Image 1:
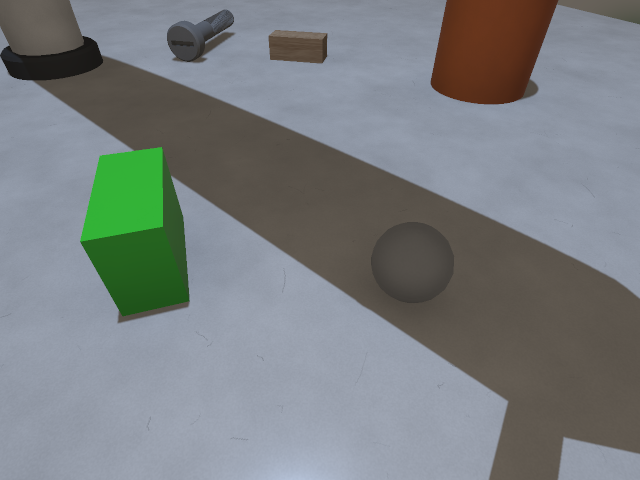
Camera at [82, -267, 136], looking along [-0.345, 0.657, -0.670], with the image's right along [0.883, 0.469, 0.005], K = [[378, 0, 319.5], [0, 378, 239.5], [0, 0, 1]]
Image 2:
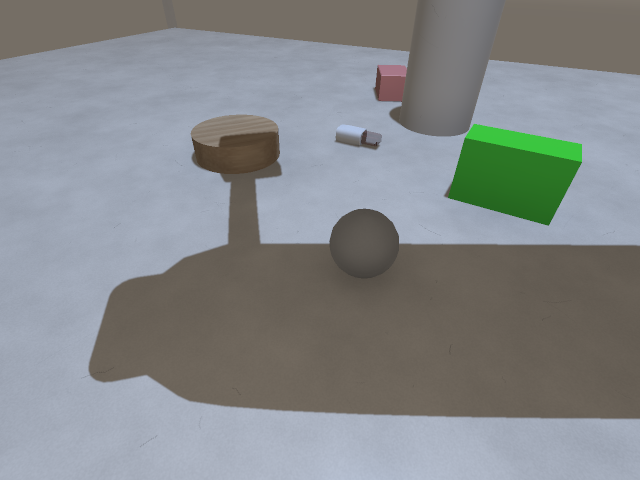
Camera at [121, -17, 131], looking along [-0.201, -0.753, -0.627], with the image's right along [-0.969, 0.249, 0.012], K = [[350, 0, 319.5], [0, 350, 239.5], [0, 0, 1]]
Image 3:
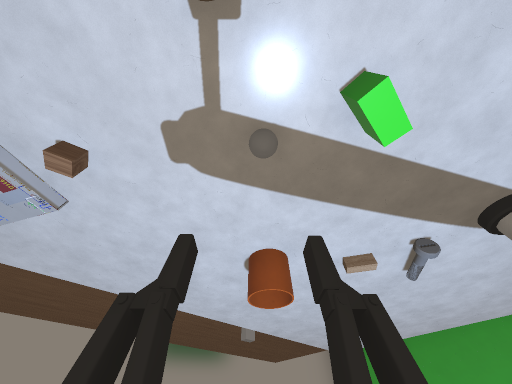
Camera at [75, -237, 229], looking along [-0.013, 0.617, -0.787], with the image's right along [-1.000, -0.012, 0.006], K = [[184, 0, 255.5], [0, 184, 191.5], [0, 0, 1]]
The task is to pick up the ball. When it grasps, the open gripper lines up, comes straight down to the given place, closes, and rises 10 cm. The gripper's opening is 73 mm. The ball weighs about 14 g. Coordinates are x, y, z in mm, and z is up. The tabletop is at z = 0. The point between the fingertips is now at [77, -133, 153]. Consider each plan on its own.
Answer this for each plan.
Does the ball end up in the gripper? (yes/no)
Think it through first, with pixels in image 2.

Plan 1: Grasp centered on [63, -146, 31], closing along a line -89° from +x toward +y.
Open fingertips: [343, 184] and [399, 270]
Their height above the table: 31 mm
Way in: clear.
The fingers overlap it by 4 mm from their tips.
They meet a corner or a slope.
That's too steep for friction to hold.
Answer: no

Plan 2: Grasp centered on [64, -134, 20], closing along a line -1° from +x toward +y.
Open fingertips: [297, 266] and [440, 244]
Their height above the table: 20 mm
Way in: clear.
The fingers overlap it by 15 mm from their tips.
Width at the pads: 33 mm
Once gripped, the pads press on it about 15° from head-on.
Weight: about 14 g
Center of mass: [364, 243], 10 mm horizontally from the middle of where it's gripped
The pads can hold that.
Answer: yes
